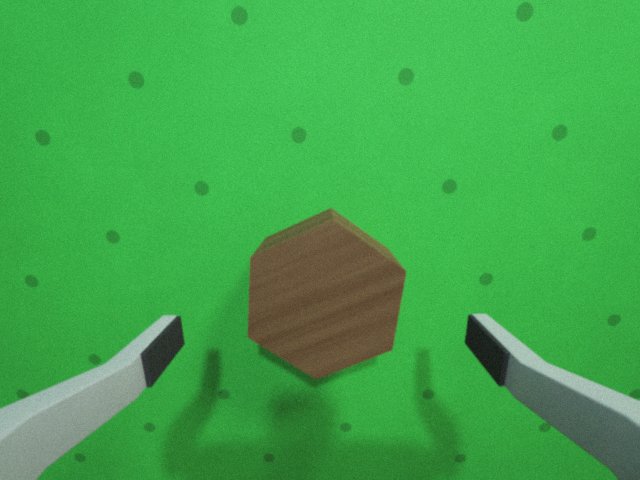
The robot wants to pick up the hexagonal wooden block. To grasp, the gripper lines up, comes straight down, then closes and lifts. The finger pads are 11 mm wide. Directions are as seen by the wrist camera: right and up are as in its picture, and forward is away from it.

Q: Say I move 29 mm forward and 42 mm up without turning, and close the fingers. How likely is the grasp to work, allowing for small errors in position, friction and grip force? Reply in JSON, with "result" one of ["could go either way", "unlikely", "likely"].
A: {"result": "unlikely"}
